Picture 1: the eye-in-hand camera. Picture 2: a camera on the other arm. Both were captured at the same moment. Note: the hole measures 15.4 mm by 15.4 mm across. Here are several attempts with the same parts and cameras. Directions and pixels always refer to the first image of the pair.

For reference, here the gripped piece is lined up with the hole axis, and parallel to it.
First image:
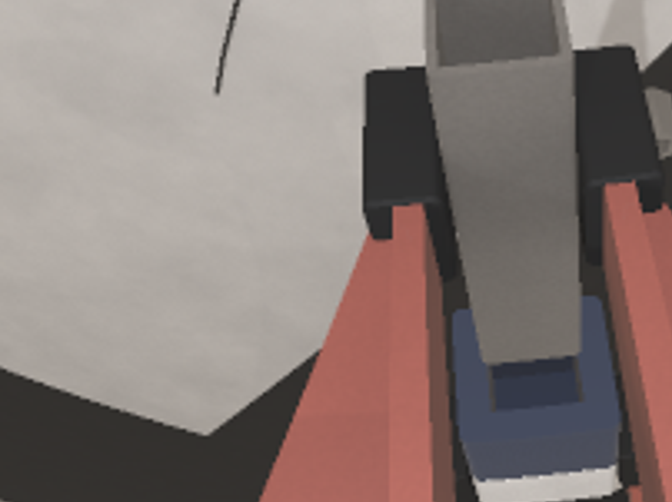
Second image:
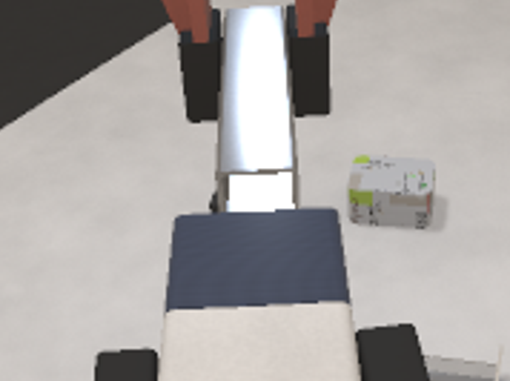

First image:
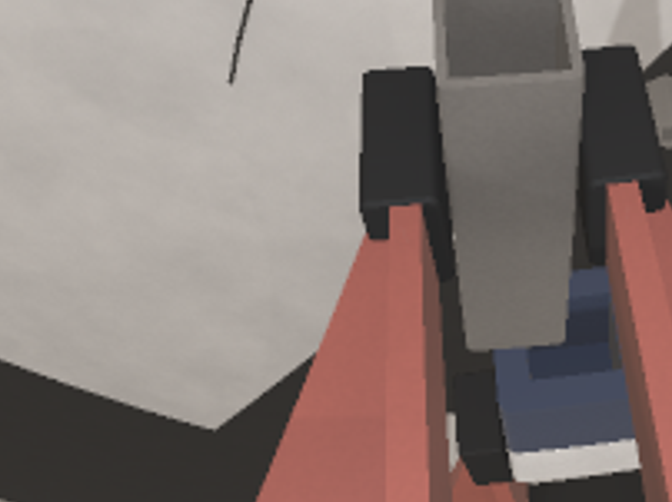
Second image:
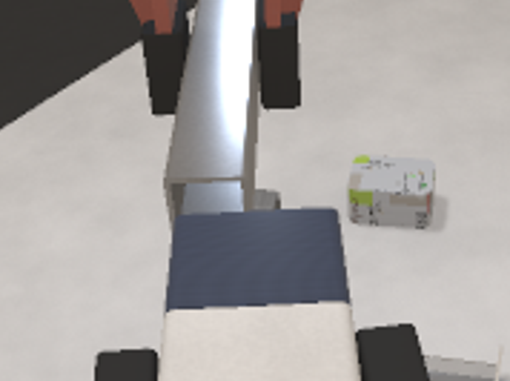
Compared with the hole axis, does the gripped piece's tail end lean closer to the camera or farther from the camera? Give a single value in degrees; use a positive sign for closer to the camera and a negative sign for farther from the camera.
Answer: 3

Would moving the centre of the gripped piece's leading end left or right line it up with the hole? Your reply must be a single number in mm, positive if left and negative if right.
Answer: -9.0

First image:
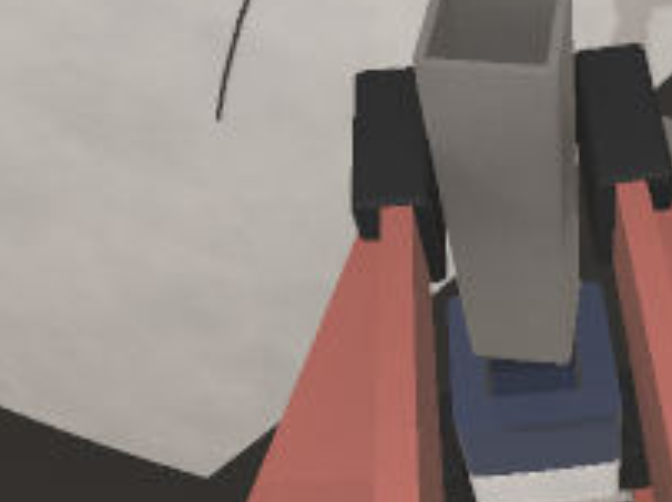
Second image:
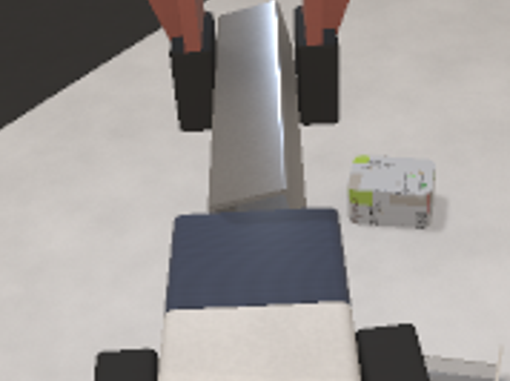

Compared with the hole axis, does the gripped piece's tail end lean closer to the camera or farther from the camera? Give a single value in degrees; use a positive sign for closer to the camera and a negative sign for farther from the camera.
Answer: 3

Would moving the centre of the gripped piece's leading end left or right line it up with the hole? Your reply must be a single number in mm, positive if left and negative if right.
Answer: 0.0
